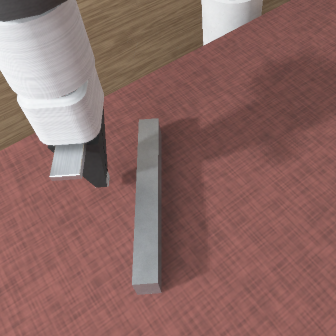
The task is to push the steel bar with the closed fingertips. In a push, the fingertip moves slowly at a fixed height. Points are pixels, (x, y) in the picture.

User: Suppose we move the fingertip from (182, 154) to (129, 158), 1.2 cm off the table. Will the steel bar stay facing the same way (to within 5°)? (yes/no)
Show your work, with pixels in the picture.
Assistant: In the picture, it goes mostly left.
The center of mass is at (149, 196).
The push's line passes above the center of mass.
Pushing left, above the center of mass, turns it counterclockwise.
Answer: no
